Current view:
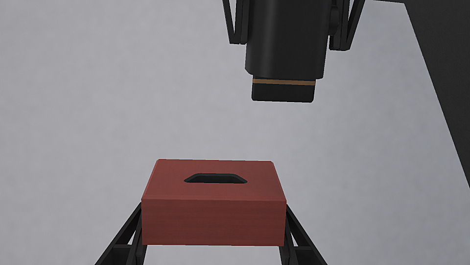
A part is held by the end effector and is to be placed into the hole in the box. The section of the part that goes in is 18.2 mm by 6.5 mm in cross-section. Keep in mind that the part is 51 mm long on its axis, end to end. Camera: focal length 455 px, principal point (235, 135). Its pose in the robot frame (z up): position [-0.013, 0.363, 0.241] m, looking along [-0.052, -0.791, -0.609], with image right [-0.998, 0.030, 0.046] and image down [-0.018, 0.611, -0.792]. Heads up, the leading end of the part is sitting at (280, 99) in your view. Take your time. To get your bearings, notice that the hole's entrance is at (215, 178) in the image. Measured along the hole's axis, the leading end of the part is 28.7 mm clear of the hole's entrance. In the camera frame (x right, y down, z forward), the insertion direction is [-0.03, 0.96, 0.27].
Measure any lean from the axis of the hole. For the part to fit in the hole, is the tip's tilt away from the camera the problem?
Yes

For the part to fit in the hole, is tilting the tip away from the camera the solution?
No

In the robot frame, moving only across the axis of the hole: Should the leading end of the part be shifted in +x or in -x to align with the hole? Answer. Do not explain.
+x

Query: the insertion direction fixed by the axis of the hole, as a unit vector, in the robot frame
[0.00, 0.37, -0.93]

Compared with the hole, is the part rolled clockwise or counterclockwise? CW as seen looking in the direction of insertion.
counterclockwise

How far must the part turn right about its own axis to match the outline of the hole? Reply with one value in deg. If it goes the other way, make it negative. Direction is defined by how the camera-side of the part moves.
-5

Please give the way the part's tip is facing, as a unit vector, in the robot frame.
[0.03, 0.34, -0.94]

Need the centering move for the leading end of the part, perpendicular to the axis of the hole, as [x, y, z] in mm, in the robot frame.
[18.2, -9.4, -3.8]

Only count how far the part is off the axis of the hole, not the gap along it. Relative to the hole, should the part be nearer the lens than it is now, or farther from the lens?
Farther
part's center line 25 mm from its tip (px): (288, 10)
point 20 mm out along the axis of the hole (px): (217, 118)
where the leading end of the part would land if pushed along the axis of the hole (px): (274, 190)
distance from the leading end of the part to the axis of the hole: 20.9 mm
